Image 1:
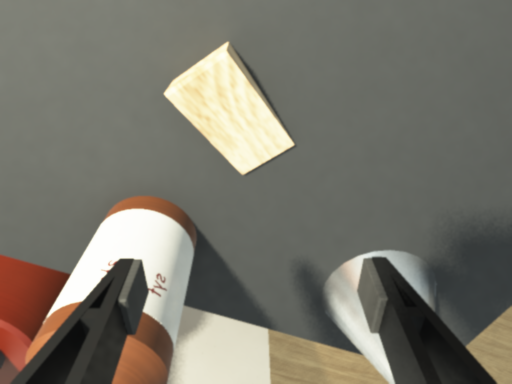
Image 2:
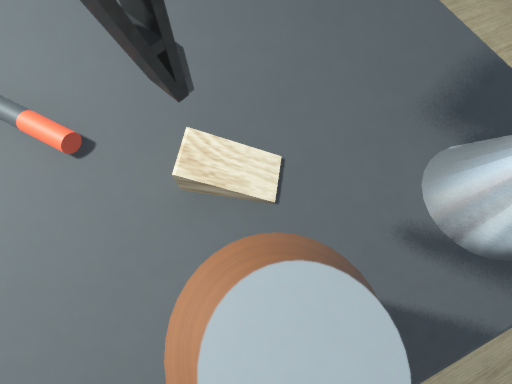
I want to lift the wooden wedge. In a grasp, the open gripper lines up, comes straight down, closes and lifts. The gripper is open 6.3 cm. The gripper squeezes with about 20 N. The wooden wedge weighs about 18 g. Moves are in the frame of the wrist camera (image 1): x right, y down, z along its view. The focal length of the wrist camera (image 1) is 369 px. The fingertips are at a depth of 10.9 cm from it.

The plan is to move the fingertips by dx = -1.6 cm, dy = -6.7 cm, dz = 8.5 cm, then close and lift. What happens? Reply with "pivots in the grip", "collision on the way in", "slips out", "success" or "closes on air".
success

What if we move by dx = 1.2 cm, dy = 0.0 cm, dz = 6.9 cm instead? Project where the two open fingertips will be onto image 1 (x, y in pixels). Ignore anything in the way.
[214, 243] and [345, 242]

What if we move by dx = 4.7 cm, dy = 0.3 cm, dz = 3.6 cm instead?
[293, 263] and [454, 262]

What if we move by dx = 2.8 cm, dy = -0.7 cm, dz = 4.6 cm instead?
[245, 234] and [395, 233]
